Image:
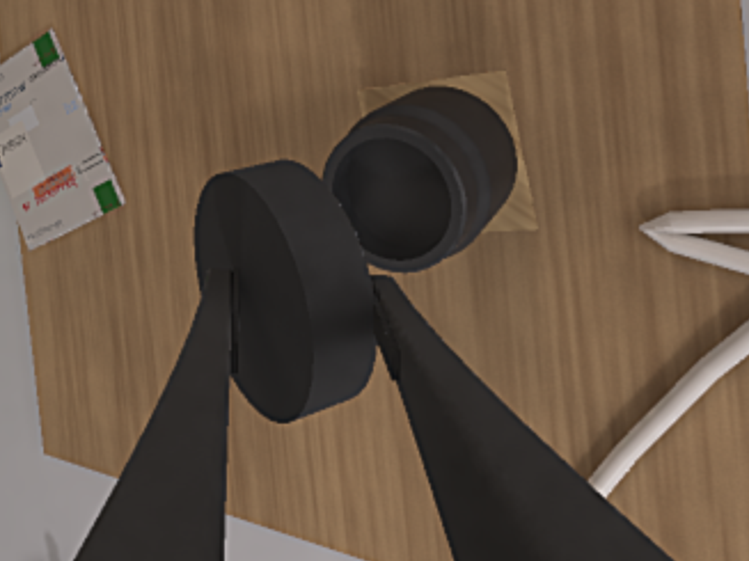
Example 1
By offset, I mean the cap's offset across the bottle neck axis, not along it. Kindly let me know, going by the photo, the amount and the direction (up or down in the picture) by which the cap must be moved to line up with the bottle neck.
Down, 4.8 mm
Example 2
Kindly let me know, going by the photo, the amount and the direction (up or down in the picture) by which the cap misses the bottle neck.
Up, 4.8 mm
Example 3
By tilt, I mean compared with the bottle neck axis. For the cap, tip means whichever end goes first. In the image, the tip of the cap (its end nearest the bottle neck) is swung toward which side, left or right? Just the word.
right
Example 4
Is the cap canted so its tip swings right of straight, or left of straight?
Right
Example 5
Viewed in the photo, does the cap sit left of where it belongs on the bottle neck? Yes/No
No
